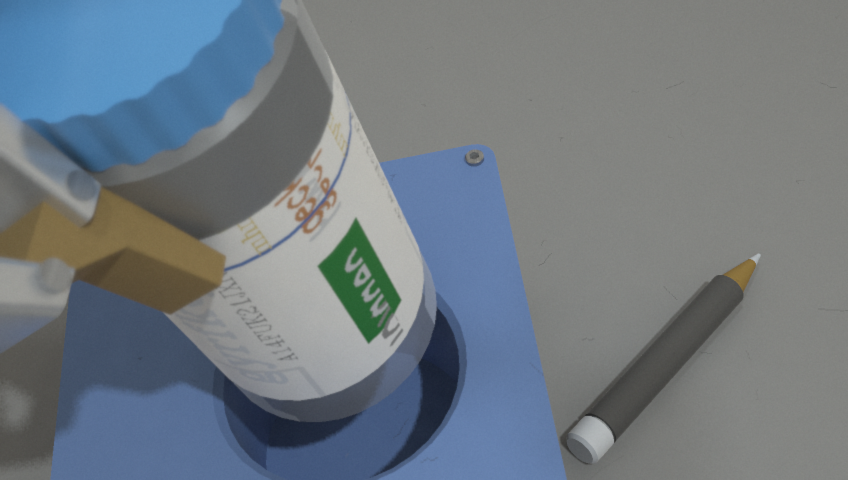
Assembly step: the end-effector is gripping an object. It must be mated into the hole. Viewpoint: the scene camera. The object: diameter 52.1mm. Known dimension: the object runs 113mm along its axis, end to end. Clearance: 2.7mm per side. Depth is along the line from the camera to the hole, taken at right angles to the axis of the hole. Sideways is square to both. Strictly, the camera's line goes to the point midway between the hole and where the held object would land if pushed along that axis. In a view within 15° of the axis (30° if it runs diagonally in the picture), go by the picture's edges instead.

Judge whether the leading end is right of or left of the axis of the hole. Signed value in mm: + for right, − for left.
2.7
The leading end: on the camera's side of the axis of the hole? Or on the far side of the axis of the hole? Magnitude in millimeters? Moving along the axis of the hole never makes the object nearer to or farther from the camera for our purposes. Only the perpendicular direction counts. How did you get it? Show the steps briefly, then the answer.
Leading end at (330, 319), hole at (338, 368)
Gap along the axis ≈ 9.6 mm
Pushed straight in, it lands at (339, 340)
Its miss has a component of 25.0 px away from the camera
Scale that way ≈ 3.48 px/mm
Offset = 25.0 / 3.48 = 7.2 mm
Final answer: Far side, 7.2 mm
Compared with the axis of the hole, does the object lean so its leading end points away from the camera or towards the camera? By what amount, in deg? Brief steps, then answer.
Leading end at (330, 319)
50 mm back along its center line: (253, 209)
If it were straight, that would be at (274, 183)
The difference has a component of 14.3 px towards the camera
At about 3.75 px/mm, that's 14.3 / 3.75 = 3.8 mm
Its back end leans asin(3.8 / 50) = 4° that way, so its leading end points away from the camera
Final answer: Away, 4°
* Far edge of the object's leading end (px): (296, 243)
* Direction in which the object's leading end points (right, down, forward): [0.23, 0.49, 0.84]
